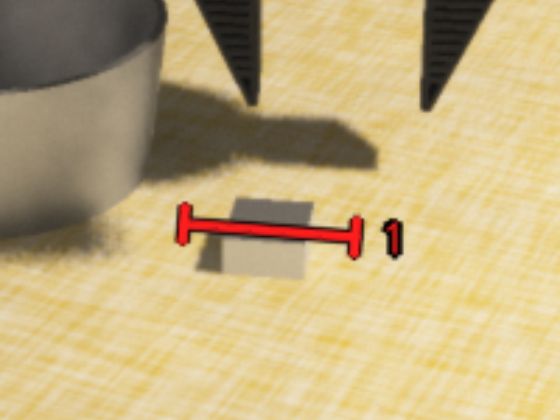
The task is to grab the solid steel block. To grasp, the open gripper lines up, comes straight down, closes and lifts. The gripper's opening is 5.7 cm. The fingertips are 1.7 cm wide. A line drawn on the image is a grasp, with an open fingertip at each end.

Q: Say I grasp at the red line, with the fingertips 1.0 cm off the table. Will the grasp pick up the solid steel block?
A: Yes.
